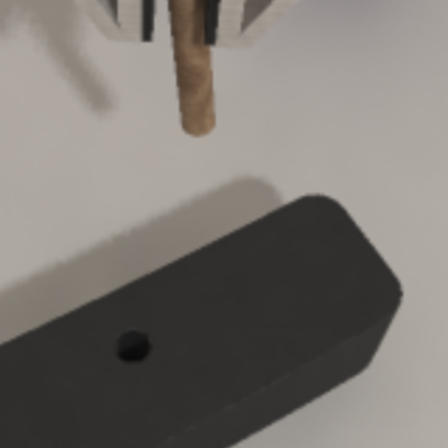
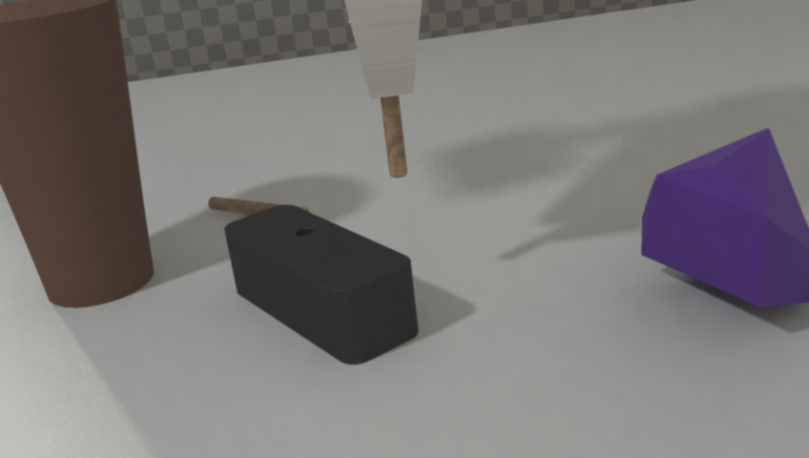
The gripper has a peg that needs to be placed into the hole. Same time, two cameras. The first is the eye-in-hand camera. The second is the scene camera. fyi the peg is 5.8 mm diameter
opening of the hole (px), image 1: [132, 346]
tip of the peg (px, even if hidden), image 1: [198, 125]
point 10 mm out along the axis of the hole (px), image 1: [133, 320]
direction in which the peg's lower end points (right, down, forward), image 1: [0.13, 0.61, 0.78]
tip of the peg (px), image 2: [398, 176]
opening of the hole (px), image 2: [304, 231]
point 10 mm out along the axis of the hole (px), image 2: [300, 204]
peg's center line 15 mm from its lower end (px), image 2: [393, 129]
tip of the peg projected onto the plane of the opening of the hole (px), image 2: [404, 229]
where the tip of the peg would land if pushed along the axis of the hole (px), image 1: [192, 184]
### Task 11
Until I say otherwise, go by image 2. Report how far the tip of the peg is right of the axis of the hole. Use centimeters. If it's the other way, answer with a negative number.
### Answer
3.3
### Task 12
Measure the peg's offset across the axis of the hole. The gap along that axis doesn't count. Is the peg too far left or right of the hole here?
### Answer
right
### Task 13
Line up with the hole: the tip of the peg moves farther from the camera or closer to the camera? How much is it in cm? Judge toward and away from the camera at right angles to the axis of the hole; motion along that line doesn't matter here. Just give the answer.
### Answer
0.9 cm farther
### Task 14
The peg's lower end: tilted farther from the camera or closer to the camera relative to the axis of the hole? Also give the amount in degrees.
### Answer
6° closer
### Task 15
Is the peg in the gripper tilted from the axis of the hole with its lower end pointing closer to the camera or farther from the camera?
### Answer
closer
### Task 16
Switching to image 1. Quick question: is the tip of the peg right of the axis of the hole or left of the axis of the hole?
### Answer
right
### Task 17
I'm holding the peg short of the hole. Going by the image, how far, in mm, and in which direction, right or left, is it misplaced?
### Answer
9 mm, right
